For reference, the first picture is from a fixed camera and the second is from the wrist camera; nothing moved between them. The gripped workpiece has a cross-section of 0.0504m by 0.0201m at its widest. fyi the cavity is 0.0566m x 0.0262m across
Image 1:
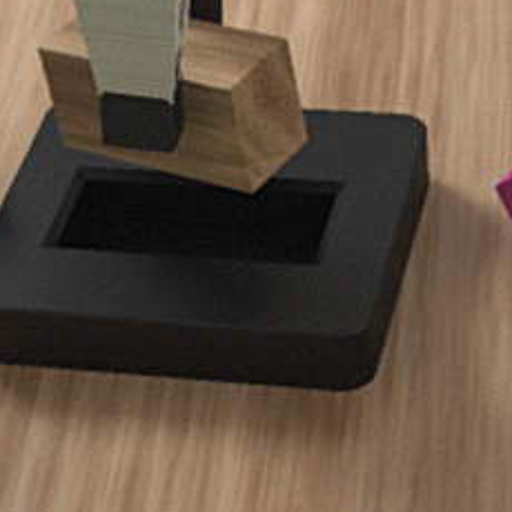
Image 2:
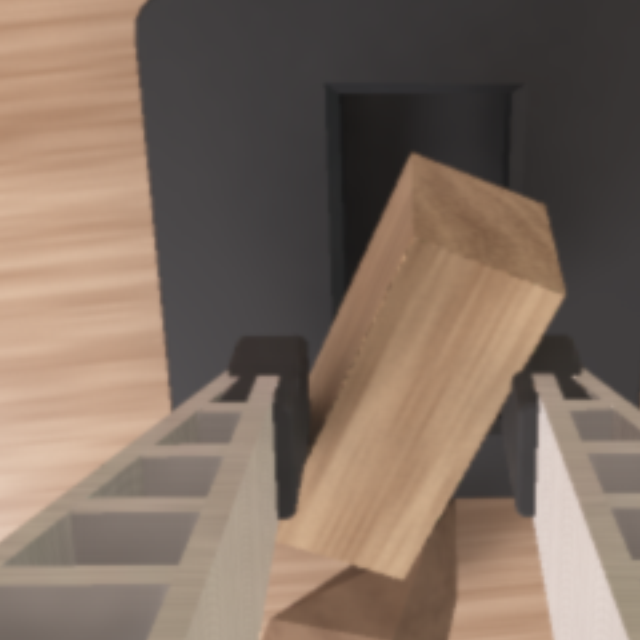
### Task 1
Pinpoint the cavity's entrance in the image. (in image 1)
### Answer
[194, 214]
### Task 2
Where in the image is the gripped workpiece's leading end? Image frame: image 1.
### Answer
[184, 143]
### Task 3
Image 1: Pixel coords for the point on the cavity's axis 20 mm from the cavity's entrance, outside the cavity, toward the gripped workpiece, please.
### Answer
[186, 136]
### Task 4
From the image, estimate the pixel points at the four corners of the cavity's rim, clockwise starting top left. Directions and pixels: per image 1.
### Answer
[84, 171], [336, 186], [312, 259], [52, 242]
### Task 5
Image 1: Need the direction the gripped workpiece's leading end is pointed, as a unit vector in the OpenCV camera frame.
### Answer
[0.22, 0.77, 0.59]
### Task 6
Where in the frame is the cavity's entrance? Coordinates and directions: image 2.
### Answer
[425, 270]
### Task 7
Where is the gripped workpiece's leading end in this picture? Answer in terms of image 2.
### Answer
[407, 322]
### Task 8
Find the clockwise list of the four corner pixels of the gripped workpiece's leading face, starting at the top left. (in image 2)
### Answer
[411, 152], [544, 204], [404, 468], [284, 429]
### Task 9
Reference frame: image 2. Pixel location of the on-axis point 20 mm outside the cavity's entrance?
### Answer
[427, 324]
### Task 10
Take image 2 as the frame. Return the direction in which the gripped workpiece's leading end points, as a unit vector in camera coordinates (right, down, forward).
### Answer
[-0.02, -0.50, 0.86]
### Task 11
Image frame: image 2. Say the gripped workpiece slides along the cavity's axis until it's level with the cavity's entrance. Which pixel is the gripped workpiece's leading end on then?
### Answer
[407, 279]
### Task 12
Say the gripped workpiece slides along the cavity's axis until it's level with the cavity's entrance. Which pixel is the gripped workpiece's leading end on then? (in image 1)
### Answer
[191, 206]
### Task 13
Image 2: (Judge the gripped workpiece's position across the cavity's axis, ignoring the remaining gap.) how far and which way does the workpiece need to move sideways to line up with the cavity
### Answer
2.9 mm right
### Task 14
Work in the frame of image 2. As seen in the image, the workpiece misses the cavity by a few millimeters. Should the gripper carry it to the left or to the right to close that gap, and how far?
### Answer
To the right, 2.9 mm
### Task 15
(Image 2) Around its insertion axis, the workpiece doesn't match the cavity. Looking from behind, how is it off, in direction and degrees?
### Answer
Clockwise by 23°
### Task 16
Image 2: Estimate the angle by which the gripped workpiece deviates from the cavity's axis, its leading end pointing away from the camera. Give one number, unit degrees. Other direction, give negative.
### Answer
-6
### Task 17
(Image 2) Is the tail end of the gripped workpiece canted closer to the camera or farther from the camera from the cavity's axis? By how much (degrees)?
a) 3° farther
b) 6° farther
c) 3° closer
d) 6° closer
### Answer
b
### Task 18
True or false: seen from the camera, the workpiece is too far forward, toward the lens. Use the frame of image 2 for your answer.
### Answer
False
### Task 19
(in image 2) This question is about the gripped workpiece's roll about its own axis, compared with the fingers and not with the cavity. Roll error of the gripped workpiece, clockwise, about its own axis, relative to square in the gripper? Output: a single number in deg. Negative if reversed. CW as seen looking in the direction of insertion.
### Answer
23
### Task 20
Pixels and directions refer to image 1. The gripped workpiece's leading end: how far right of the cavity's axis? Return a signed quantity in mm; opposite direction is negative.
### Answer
-0.6
